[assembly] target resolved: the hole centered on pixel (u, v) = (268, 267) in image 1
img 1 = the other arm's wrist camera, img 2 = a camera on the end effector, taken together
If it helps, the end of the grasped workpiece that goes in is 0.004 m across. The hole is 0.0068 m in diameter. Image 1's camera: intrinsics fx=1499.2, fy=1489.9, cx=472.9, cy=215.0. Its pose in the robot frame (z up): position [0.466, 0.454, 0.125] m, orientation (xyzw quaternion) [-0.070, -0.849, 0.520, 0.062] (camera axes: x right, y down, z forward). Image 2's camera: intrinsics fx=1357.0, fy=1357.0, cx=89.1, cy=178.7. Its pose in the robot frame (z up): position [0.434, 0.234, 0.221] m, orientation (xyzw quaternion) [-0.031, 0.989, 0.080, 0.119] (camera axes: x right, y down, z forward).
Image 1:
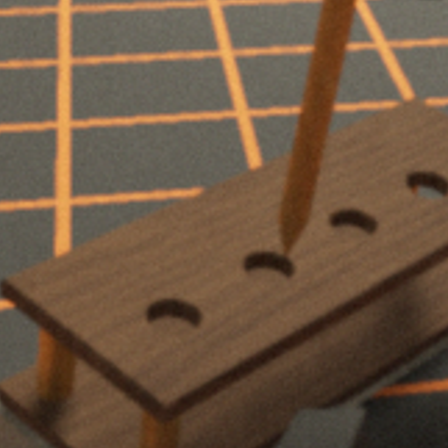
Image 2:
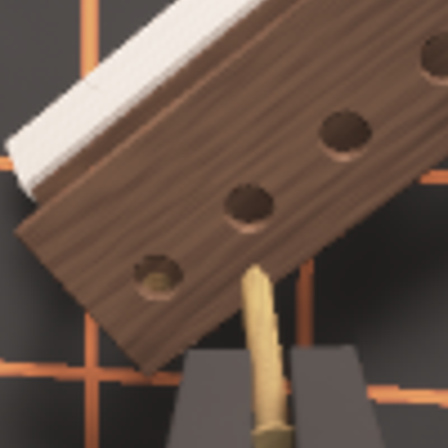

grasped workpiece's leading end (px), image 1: (285, 254)
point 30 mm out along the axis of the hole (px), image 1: (300, 83)
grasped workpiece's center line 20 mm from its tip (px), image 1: (312, 130)
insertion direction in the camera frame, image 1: [-0.21, 0.80, 0.56]
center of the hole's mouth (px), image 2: (249, 208)
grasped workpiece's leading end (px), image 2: (253, 267)
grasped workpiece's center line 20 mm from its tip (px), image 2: (260, 327)
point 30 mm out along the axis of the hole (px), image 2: (252, 290)
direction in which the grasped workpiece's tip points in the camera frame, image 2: [0.07, -0.33, 0.94]
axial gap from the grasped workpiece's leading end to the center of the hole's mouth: 7.2 mm
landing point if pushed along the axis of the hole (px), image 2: (252, 248)
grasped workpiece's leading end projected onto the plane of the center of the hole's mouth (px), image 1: (278, 296)
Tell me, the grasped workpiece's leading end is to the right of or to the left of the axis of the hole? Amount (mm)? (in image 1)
right, 1.9 mm
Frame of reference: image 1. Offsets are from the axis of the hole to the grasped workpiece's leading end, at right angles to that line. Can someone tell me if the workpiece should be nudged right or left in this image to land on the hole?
It should be nudged left.
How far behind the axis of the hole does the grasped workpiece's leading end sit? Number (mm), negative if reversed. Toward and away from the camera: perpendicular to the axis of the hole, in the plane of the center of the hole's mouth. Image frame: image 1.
-6.1
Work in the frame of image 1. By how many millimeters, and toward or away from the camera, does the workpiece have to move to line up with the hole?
6.1 mm away from the camera.
